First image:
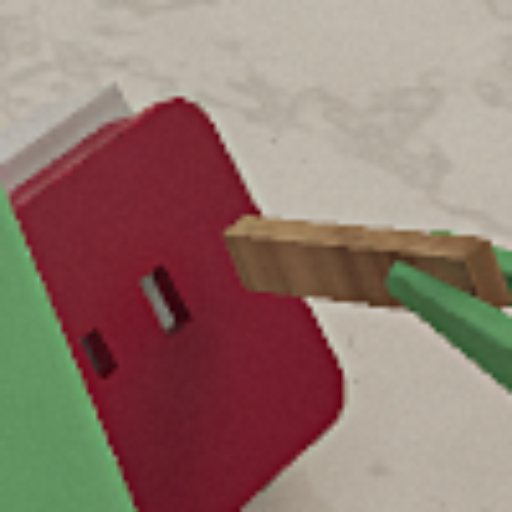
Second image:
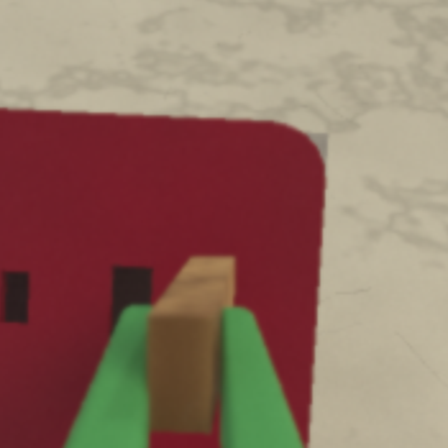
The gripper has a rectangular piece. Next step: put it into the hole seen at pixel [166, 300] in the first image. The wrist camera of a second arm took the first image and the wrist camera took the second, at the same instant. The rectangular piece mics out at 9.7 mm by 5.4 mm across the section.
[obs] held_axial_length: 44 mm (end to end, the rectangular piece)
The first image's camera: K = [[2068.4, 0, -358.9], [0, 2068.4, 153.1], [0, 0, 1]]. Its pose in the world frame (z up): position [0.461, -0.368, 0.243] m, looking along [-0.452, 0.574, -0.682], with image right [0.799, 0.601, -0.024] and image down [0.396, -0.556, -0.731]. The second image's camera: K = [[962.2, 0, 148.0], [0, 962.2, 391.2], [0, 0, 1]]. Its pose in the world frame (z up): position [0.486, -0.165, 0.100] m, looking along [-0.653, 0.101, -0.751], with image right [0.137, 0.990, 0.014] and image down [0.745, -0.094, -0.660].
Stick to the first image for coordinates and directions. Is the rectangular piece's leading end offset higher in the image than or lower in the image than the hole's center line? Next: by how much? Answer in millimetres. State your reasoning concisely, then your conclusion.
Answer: Tip at [245, 252], hole at [166, 300]
Gap along the axis ≈ 8.5 mm
Pushed straight in, it lands at [206, 259]
Its miss has a component of 35.0 px toward the top of the picture
Scale that way ≈ 6.59 px/mm
Offset = 35.0 / 6.59 = 5.3 mm
So: 5.3 mm higher
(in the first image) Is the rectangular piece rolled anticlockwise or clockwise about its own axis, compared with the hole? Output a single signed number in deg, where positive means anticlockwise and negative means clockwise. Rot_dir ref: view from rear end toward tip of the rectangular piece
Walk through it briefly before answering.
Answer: Across its tip, its midline runs from [234, 224] to [256, 279]
Matched to the hole, that would run from [235, 224] to [256, 280]
So it's rolled about 2° anticlockwise
So: +2
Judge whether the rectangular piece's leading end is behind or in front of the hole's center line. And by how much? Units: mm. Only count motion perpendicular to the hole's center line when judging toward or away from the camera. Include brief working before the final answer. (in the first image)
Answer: Tip at [245, 252], hole at [166, 300]
Gap along the axis ≈ 8.5 mm
Pushed straight in, it lands at [206, 259]
Its miss has a component of 46.7 px away from the viewer
Scale that way ≈ 4.99 px/mm
Offset = 46.7 / 4.99 = 9.4 mm
So: 9.4 mm behind
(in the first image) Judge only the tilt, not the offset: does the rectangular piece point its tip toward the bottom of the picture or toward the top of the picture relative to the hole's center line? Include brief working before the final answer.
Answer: Tip at [245, 252]
30 mm back along its center line: [405, 270]
If it were straight, that would be at [400, 226]
The difference has a component of 44.0 px toward the bottom of the picture
At about 7.32 px/mm, that's 44.0 / 7.32 = 6.0 mm
Its rear end leans asin(6.0 / 30) = 12° that way, so its tip points toward the top of the picture
So: Up
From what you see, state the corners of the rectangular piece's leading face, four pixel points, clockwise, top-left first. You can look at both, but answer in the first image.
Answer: [222, 233], [246, 215], [268, 270], [245, 289]
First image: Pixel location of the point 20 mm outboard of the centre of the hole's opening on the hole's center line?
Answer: [261, 287]
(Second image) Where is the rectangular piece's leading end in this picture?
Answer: [212, 296]
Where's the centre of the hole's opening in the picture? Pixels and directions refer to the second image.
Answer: [130, 303]
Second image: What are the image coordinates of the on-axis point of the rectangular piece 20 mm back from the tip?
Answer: [200, 324]
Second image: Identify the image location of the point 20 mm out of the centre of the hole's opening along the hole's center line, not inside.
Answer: [121, 298]
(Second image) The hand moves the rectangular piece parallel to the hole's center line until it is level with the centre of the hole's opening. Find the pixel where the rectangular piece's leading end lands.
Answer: [210, 298]
